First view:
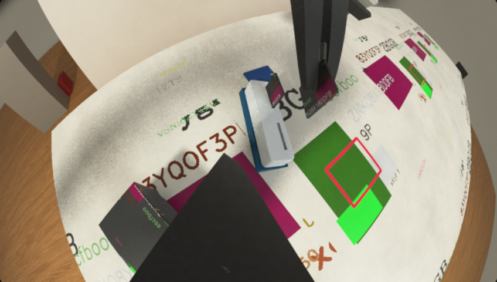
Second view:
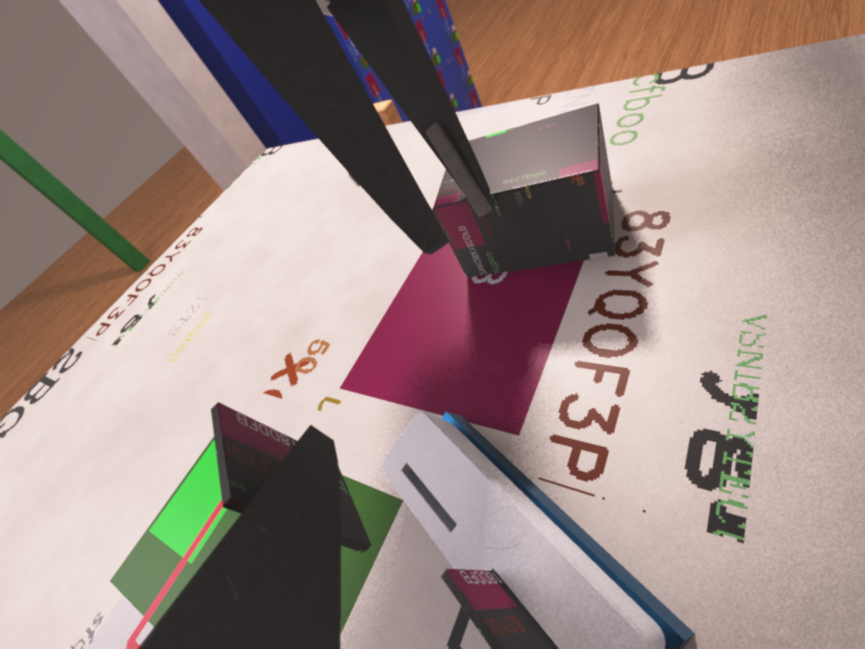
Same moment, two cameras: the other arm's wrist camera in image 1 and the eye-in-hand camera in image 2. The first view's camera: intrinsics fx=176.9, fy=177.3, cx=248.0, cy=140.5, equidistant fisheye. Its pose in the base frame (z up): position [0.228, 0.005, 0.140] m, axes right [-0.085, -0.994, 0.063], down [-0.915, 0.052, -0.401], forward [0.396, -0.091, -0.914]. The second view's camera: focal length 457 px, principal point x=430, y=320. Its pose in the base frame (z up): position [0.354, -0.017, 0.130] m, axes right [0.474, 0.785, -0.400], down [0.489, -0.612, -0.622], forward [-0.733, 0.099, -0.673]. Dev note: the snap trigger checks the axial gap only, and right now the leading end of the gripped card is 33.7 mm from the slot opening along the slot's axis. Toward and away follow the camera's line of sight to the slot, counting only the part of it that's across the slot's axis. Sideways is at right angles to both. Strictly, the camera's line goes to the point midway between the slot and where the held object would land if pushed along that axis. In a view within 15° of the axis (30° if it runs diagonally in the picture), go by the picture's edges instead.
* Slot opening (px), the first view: x=281, y=135
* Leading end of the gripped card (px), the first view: x=303, y=102
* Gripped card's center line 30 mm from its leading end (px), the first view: x=329, y=76
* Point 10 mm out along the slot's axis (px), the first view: x=288, y=129
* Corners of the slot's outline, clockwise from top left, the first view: x=276, y=122, x=279, y=122, x=287, y=149, x=284, y=149
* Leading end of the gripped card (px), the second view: x=349, y=502
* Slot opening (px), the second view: x=427, y=495
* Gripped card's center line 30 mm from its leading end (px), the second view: x=229, y=452
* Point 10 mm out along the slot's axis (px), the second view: x=404, y=490
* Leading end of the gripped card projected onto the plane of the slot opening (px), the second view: x=441, y=518
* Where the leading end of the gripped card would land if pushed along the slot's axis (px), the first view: x=280, y=127
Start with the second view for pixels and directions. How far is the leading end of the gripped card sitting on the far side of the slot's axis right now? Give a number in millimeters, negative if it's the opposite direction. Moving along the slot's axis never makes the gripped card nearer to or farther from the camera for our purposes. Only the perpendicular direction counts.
-6
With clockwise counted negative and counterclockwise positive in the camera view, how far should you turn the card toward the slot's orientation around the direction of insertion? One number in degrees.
+5.3°
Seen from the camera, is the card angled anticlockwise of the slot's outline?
No
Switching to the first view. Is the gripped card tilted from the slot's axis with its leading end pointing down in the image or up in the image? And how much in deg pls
Up, 0.2 degrees
